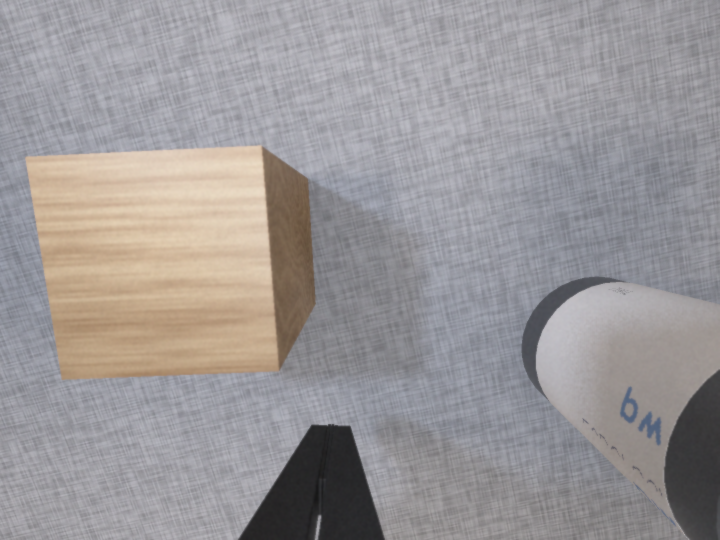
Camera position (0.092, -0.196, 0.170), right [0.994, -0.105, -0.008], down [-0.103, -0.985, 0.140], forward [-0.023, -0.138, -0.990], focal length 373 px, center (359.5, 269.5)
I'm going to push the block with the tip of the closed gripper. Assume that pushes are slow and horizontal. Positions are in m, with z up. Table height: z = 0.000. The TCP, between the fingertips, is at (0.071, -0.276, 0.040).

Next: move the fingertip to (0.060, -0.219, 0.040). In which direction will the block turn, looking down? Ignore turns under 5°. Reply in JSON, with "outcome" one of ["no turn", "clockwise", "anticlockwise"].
{"outcome": "anticlockwise"}
